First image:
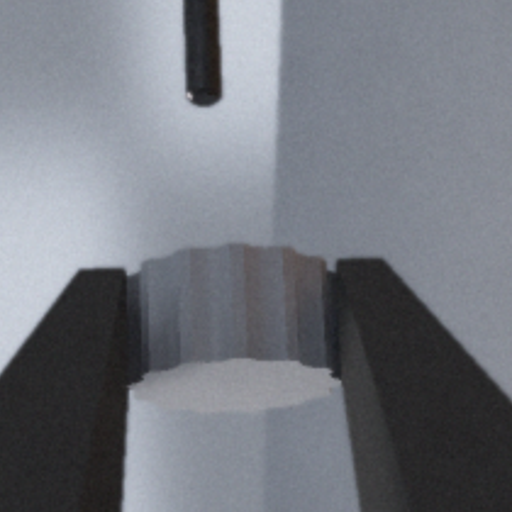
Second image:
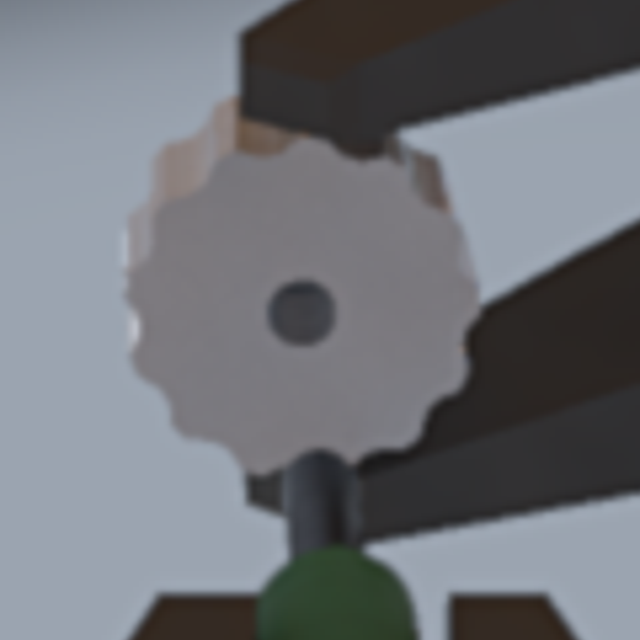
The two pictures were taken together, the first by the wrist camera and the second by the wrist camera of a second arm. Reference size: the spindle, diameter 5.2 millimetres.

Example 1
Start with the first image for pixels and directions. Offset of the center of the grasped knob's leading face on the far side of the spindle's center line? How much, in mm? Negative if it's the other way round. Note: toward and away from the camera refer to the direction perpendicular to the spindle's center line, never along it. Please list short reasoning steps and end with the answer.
The first image: leading end at [230, 280], spindle at [204, 100]
The second image: leading end at [302, 313], spindle at [318, 479]
Let g be the gap along the axis, d the offset away from the first image's camera, and s the offset to the right in the first image
s ≈ 2.6 mm
In the first image it looks 23.1 mm out along the axis: 0.89 g + 0.45 d = 23.1
In the second image it looks 0.1 mm across the axis (right is positive): -1.0 d + 0.09 s = 0.1
Solving: g = 25.9 mm, d = 0.1 mm
Answer: 0.1
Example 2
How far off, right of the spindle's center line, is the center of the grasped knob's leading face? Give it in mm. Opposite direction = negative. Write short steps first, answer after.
Leading end at [230, 280], spindle at [204, 100]
Gap along the axis ≈ 25.8 mm
Pushed straight on, it lands at [223, 100]
Its miss has a component of 18.8 px right
Scale that way ≈ 7.35 px/mm
Offset = 18.8 / 7.35 = 2.6 mm
Answer: 2.6
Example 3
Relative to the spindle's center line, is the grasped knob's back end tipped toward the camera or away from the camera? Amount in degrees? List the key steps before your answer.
If it were straight, the grasped knob would be seen about 71° from end-on
It's seen about 71° from end-on
Its back end leans 71 - 71 = 0°
Answer: 0°
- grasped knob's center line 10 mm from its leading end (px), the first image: [233, 353]
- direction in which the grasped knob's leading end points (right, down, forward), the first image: [-0.04, -0.96, 0.27]
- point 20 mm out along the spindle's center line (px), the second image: [307, 373]
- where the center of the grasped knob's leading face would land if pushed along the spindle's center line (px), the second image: [316, 445]
